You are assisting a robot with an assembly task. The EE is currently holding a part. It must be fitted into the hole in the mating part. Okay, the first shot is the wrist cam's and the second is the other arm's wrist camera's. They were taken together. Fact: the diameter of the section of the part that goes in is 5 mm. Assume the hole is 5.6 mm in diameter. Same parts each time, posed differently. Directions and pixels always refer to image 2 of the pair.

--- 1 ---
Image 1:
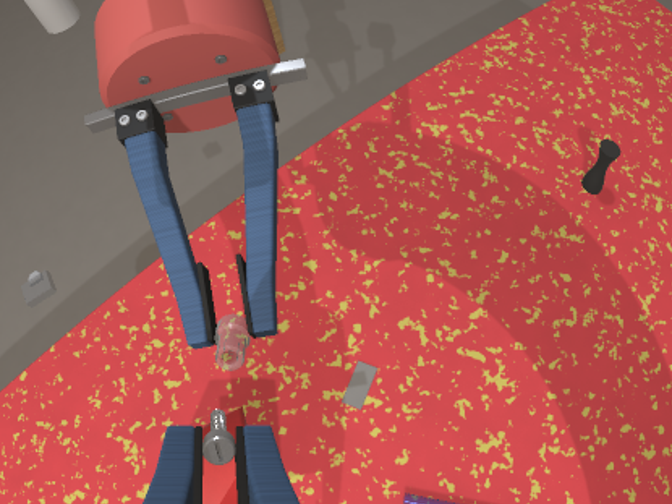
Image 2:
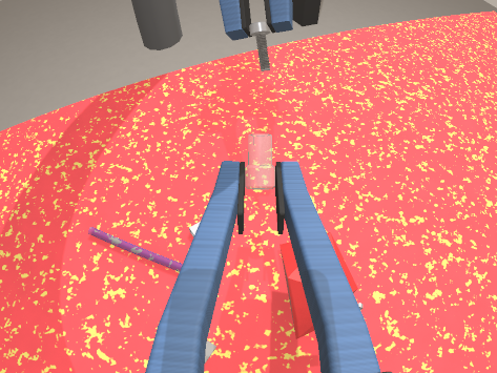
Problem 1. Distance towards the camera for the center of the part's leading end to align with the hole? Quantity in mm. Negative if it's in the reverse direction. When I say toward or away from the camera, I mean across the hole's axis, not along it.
+2
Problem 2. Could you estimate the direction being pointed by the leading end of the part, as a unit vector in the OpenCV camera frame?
[0.13, 0.98, 0.13]

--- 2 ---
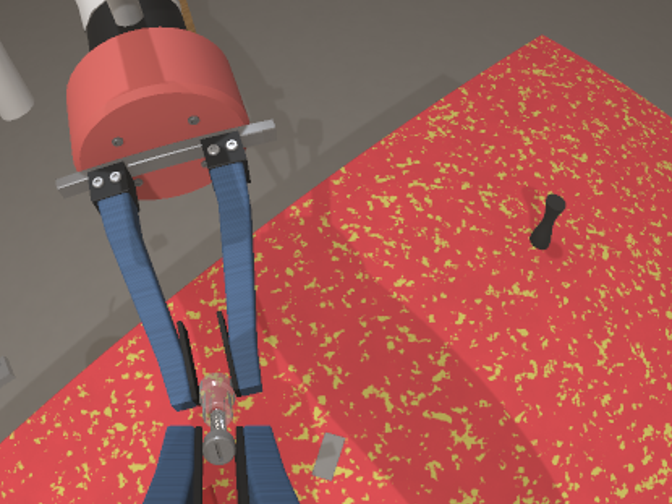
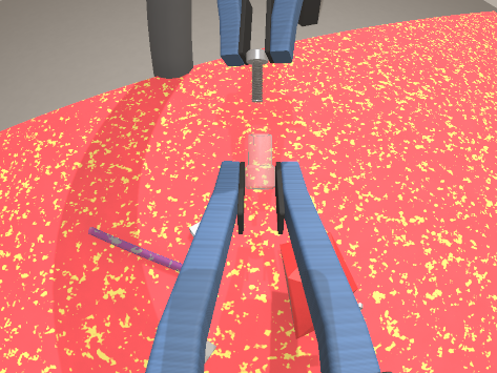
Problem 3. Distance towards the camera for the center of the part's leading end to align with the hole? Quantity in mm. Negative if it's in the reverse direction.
-7
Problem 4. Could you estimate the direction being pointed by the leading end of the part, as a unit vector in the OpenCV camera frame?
[-0.01, 1.00, -0.01]

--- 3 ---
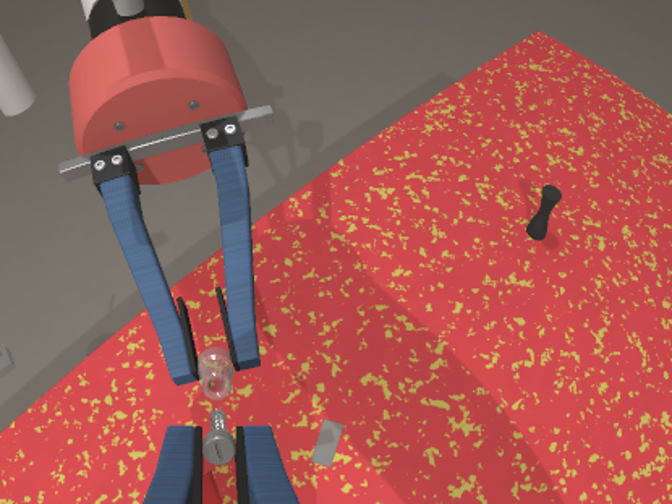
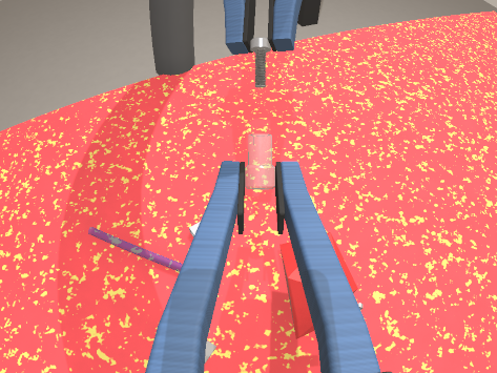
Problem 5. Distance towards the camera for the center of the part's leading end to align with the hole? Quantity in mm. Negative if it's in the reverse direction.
0
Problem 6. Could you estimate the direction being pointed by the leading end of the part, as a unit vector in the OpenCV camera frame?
[-0.01, 1.00, -0.01]

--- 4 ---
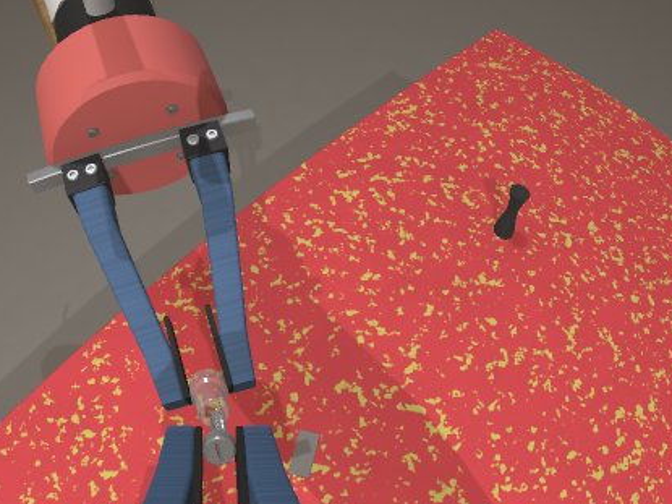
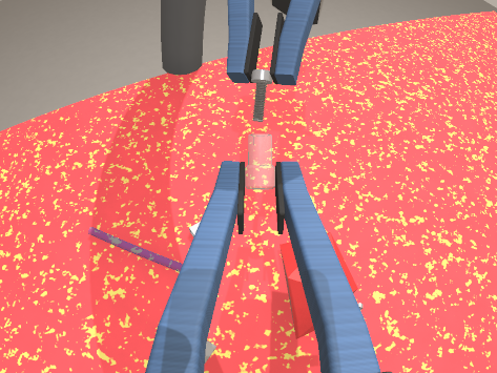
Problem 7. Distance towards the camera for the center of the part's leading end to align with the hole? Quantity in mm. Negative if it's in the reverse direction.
-2
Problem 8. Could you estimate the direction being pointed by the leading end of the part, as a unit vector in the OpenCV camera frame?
[-0.10, 1.00, 0.01]
